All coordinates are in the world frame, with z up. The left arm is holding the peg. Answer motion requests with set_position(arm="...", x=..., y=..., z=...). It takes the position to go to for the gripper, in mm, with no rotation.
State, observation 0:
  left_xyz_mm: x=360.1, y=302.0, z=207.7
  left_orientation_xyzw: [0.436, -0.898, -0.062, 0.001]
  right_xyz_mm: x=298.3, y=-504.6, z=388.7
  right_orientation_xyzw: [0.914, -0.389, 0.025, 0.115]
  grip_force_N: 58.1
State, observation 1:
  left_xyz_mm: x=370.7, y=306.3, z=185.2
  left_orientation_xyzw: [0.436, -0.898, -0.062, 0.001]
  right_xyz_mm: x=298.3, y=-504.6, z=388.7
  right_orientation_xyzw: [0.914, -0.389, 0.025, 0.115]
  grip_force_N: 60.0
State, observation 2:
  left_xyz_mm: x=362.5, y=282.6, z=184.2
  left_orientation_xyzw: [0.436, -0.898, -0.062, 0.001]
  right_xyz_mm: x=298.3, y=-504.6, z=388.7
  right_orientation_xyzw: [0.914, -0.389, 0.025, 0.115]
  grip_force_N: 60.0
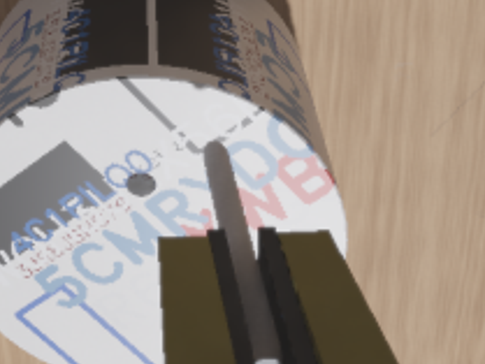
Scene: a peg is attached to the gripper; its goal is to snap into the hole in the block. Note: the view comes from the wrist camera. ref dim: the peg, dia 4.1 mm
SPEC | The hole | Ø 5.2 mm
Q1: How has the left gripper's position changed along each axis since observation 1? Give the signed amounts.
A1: x=-8.2, y=-23.7, z=-1.0
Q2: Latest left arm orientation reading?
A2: [0.436, -0.898, -0.062, 0.001]
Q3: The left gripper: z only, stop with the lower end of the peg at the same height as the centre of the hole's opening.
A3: set_position(arm="left", x=362.5, y=282.6, z=176.5)
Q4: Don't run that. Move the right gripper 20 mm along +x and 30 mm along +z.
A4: set_position(arm="right", x=318.3, y=-504.6, z=418.7)
